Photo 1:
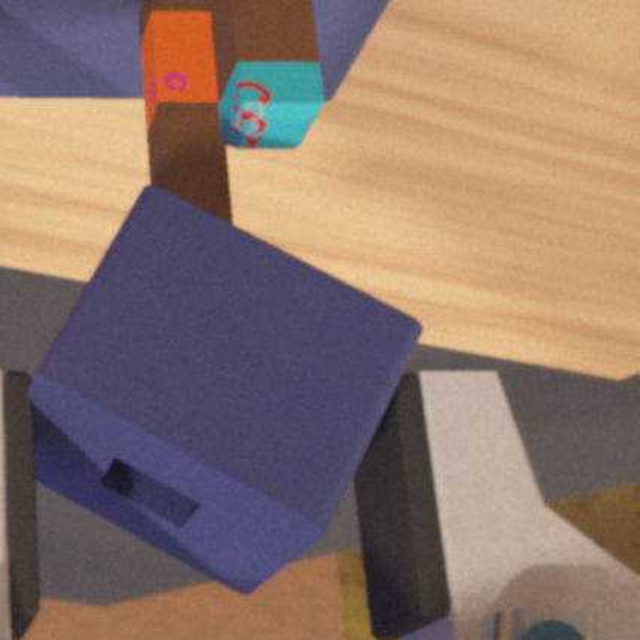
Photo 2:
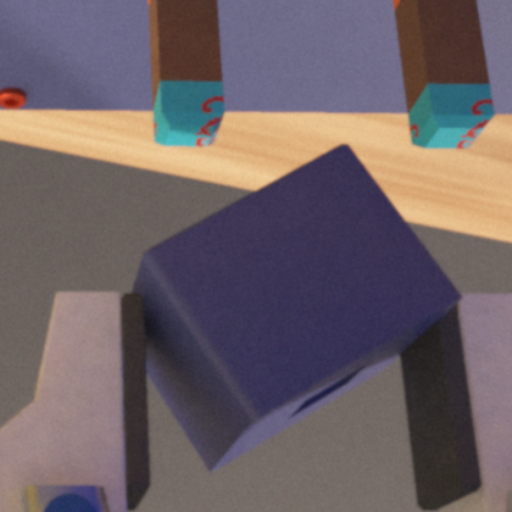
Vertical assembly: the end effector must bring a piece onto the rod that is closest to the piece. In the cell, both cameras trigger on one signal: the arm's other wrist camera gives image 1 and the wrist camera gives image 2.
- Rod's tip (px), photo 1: (273, 135)
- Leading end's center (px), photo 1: (246, 310)
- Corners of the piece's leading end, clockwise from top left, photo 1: (147, 177), (430, 322), (331, 422), (99, 299)
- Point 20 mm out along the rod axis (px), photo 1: (298, 374)
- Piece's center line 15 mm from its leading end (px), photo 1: (161, 470)
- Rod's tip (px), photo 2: (189, 136)
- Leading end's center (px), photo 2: (225, 242)
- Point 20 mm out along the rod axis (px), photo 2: (198, 319)
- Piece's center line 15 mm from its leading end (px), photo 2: (314, 372)
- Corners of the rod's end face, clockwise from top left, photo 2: (170, 125), (214, 126), (207, 146), (164, 146)
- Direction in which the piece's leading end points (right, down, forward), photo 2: [-0.51, -0.82, 0.28]
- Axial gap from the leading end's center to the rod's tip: 0.013 m
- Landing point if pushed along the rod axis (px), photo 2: (217, 119)
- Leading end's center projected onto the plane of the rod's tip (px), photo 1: (232, 157)

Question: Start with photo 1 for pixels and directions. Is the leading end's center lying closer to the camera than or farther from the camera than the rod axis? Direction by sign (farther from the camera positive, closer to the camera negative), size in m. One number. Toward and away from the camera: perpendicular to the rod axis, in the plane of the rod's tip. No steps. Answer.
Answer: +0.003

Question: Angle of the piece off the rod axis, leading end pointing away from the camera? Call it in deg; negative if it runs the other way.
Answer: +10

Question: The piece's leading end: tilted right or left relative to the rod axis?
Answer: Right

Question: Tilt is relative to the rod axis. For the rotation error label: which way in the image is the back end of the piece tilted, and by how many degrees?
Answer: Left, 29°

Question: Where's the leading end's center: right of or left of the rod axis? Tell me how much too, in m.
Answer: Left, 0.003 m

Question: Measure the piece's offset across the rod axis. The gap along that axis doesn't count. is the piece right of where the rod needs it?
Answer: no
